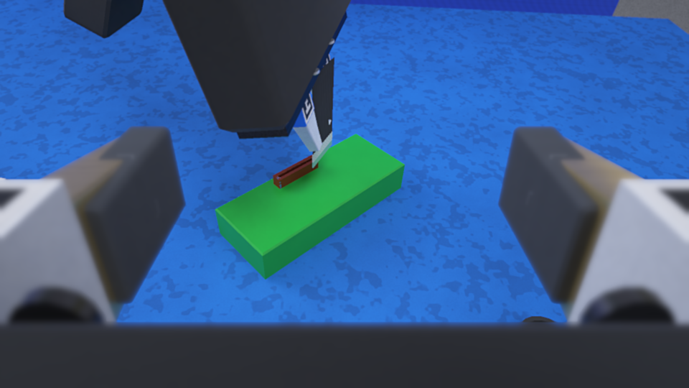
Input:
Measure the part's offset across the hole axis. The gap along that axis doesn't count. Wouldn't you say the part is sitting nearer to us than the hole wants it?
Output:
Yes
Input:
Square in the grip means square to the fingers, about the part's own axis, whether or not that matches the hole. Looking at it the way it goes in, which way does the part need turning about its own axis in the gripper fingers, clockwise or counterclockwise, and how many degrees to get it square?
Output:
12.8° counterclockwise
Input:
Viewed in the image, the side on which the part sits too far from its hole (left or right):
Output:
Right
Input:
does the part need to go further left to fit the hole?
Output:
yes
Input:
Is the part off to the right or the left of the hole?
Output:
It's off to the right.
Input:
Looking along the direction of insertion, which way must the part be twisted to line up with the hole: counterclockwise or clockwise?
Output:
clockwise
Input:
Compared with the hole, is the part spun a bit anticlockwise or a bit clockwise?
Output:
anticlockwise
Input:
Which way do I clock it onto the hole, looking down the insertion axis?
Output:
Clockwise
